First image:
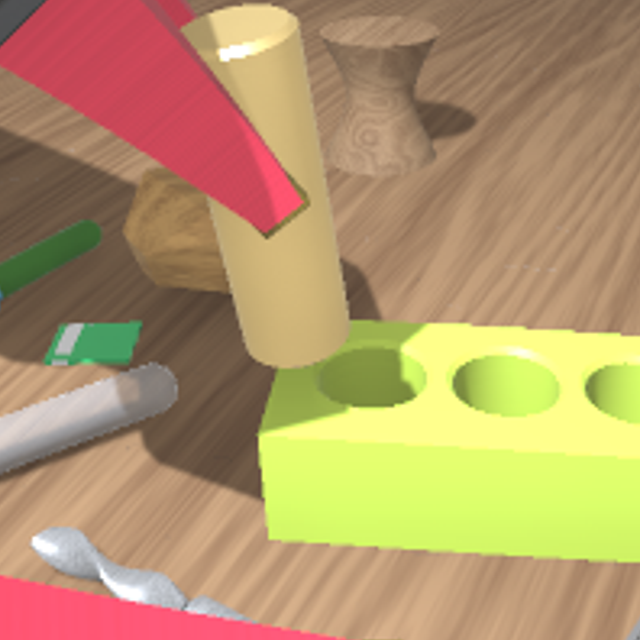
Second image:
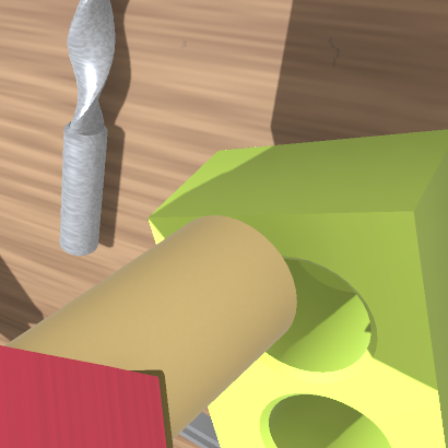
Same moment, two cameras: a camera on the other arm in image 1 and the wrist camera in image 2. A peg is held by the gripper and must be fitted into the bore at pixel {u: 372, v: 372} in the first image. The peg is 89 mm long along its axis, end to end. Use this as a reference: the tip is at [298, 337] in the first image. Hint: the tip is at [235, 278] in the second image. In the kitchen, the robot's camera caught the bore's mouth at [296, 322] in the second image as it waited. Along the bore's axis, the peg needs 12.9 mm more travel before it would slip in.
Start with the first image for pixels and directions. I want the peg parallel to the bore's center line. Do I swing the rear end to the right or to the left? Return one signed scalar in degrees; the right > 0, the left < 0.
6
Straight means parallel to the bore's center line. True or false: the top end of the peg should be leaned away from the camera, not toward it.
True
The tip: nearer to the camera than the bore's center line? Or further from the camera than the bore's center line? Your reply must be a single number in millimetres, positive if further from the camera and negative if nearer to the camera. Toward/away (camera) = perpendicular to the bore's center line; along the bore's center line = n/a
-1
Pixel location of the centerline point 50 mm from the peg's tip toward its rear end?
[263, 176]
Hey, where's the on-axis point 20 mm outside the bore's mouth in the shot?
[372, 309]
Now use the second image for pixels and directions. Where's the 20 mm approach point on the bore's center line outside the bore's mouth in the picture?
[259, 379]
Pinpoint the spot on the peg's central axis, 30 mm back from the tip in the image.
[138, 355]
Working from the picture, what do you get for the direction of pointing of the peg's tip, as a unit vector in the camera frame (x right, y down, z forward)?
[0.69, -0.44, 0.58]
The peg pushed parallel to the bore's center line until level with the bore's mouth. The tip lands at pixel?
[261, 245]
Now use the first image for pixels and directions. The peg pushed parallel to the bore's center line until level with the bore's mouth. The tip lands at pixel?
[301, 376]
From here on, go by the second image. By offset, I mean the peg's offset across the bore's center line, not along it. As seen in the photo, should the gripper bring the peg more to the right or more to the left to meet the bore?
It should bring it more to the right.
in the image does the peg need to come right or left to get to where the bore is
right
